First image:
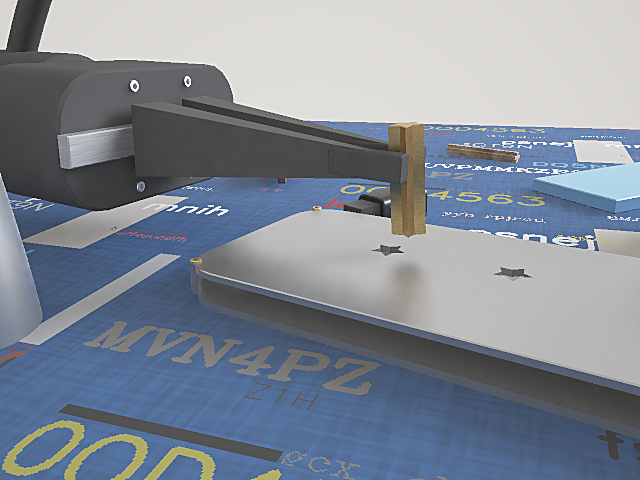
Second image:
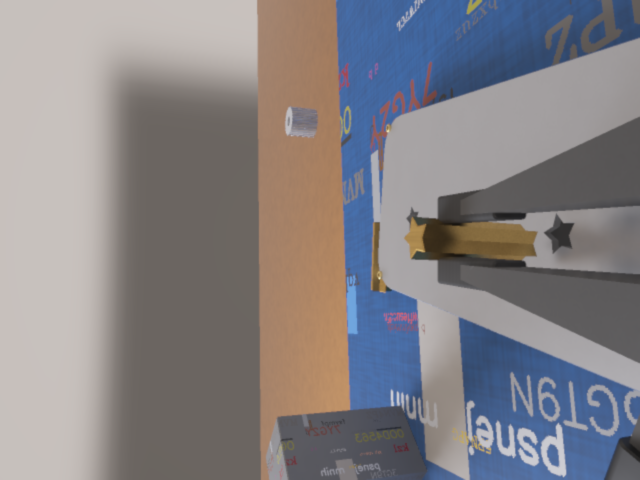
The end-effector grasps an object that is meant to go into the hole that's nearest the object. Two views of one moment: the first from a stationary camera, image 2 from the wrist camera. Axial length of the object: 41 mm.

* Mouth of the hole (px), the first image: (388, 250)
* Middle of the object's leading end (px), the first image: (408, 232)
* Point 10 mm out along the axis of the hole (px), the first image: (389, 225)
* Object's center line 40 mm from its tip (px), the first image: (406, 127)
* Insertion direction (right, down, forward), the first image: [0.02, 0.95, 0.32]
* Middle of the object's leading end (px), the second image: (525, 243)
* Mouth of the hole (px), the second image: (559, 234)
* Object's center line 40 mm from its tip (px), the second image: (417, 238)
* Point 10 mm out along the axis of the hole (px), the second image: (533, 233)
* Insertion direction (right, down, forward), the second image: [0.95, 0.02, 0.31]
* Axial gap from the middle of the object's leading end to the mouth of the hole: 7 mm
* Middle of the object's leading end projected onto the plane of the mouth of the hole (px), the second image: (543, 244)
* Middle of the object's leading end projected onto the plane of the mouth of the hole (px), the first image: (408, 250)
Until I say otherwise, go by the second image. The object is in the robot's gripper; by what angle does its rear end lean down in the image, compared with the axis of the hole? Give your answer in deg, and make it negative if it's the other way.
-1
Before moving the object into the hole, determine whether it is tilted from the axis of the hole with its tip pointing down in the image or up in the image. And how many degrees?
Down, 1 deg
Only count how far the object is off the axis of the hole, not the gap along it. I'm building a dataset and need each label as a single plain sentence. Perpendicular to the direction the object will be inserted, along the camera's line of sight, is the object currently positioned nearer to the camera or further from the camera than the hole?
It is positioned further from the camera.
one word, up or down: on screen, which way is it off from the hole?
down
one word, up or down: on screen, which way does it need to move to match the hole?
up
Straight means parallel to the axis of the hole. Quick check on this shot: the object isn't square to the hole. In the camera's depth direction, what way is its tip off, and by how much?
Away from the camera, 3°
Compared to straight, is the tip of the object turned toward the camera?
No
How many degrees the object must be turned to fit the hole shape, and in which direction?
5° clockwise
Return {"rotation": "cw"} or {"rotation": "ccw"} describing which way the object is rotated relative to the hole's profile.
{"rotation": "ccw"}
